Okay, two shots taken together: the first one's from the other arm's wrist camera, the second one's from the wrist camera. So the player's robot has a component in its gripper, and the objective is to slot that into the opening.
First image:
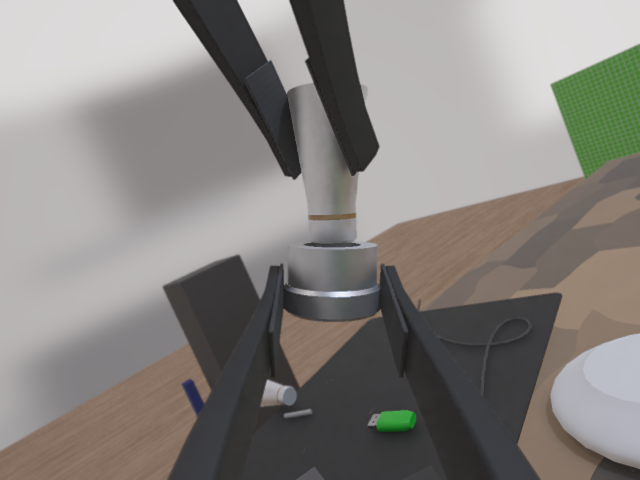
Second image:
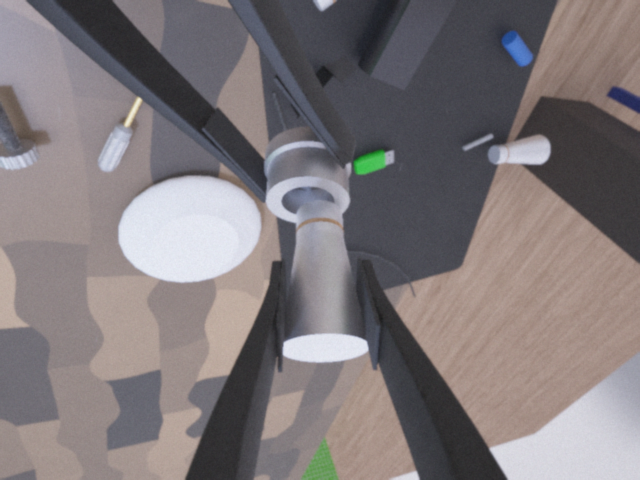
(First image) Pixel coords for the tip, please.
(333, 240)

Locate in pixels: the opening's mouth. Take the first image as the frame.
(332, 244)

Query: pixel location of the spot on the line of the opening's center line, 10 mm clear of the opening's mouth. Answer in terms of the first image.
(332, 217)

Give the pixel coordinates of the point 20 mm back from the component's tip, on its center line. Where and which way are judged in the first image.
(331, 188)

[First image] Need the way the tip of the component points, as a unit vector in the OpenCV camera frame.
[0.04, 0.99, 0.10]

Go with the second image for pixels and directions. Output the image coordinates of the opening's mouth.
(307, 202)

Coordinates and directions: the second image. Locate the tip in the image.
(319, 213)

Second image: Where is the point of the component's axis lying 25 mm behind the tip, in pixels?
(321, 267)

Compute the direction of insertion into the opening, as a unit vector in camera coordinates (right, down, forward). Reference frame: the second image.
[-0.01, -0.87, 0.50]

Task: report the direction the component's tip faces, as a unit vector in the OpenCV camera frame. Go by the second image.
[-0.02, -0.84, 0.54]

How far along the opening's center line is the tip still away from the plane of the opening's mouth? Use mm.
0.8 mm

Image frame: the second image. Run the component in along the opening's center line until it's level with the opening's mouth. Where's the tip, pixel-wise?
(319, 211)

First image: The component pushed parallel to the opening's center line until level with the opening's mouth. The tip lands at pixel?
(333, 242)

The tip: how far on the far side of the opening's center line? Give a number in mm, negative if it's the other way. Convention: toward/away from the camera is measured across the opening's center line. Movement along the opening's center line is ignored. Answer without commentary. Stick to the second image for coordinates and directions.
7.0

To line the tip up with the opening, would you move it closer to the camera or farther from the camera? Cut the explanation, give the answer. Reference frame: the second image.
closer

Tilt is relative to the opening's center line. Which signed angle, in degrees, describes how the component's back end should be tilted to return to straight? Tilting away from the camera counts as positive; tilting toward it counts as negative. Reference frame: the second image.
+3.0°

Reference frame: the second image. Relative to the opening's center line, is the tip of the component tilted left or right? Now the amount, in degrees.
0.9 degrees left

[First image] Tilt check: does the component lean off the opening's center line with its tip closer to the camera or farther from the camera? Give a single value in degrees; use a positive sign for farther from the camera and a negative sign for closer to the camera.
1.9

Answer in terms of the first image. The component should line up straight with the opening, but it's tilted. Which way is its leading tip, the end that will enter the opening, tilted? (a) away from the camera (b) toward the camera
a
